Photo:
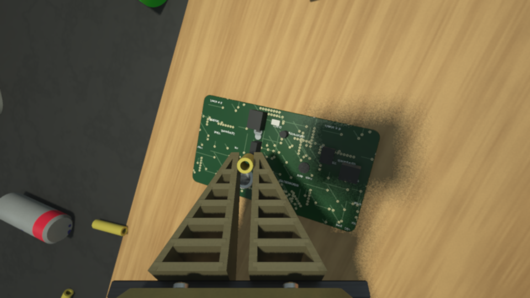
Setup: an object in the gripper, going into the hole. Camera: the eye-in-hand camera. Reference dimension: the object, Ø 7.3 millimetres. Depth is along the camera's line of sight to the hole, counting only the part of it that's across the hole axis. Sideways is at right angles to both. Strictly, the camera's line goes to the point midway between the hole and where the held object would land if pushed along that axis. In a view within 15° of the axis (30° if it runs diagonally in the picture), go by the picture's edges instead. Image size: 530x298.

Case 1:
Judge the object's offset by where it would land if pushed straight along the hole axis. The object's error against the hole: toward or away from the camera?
Toward
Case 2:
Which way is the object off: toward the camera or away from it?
Toward the camera, 8.2 mm.
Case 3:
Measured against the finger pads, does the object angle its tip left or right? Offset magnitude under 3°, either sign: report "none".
none
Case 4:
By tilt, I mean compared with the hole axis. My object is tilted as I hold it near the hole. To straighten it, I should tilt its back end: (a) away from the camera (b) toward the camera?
a
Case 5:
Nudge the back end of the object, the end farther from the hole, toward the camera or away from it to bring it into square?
Away from it
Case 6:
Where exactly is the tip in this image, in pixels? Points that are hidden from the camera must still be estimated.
[248, 159]
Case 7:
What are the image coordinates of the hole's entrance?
[243, 178]
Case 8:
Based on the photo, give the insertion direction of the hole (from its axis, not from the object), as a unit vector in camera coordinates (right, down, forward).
[0.34, -0.11, 0.93]
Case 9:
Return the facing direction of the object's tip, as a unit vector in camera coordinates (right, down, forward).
[0.00, -0.05, 1.00]
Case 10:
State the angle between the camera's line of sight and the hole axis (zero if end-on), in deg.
27°
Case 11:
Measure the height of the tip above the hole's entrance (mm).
1.4 mm
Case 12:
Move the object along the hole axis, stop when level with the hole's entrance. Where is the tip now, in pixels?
[249, 159]
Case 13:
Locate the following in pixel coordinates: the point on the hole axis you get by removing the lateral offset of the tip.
[242, 178]
